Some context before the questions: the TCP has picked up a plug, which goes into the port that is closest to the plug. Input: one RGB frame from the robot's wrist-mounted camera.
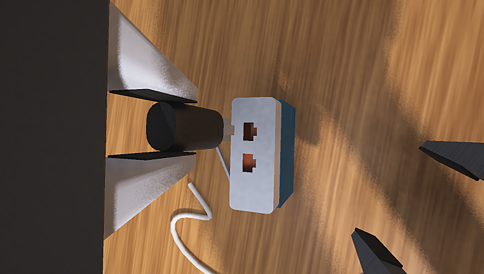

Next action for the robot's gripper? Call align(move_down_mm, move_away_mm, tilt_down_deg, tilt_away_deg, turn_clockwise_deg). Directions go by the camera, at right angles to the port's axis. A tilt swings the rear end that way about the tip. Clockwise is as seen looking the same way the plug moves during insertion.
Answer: align(0.0, 0.1, 0, 0, 0)

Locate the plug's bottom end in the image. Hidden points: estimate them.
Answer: (224, 130)

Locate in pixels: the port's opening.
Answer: (248, 131)

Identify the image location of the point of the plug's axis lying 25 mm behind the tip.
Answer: (200, 128)

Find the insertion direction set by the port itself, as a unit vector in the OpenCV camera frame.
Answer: [0.34, 0.01, 0.94]

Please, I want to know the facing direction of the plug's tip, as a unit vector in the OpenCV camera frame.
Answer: [0.34, 0.01, 0.94]

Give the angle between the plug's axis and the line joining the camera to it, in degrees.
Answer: 25

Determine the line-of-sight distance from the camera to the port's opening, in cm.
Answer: 16.8 cm

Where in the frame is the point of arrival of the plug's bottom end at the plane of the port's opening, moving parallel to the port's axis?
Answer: (248, 131)

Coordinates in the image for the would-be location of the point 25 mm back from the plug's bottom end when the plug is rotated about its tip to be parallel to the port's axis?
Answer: (200, 128)

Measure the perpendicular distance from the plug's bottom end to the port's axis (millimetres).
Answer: 0.1
